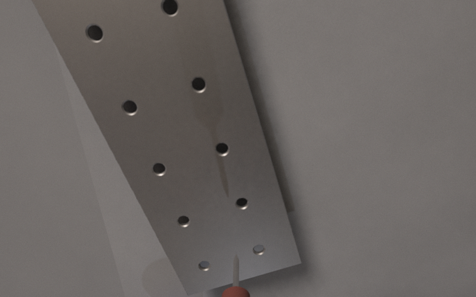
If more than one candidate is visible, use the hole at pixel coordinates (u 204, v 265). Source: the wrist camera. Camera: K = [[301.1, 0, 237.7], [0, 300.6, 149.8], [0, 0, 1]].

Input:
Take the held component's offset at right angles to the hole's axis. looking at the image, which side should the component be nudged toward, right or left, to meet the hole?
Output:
left

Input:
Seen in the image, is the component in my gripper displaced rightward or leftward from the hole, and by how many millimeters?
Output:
Rightward, 14.7 mm

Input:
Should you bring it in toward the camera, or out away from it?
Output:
Out away from it

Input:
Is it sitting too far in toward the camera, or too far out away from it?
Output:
Too far in toward the camera

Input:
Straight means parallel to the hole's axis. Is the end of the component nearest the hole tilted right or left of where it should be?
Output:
right

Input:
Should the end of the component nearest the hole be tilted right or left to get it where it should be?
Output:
left
